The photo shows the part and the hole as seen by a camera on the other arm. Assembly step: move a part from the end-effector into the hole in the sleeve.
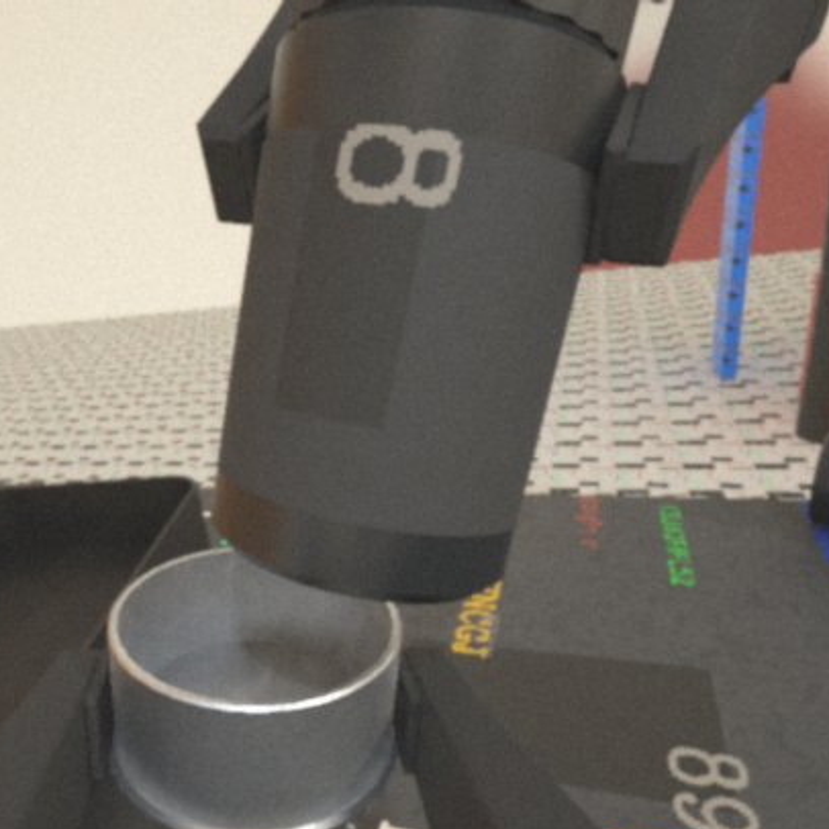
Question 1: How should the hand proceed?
Tilt the part's tail end 7.5° to the left and 8.8° nearer to the camera, pivoting on its leading end. Shift the part 14.2 mm to the left and 5.3 mm further from the camera. Then guide it straight in.
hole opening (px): [255, 612]
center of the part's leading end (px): [352, 548]
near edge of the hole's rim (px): [242, 701]
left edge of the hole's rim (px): [121, 605]
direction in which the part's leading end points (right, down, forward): [-0.16, 0.96, 0.24]
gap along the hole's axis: 14.8 mm
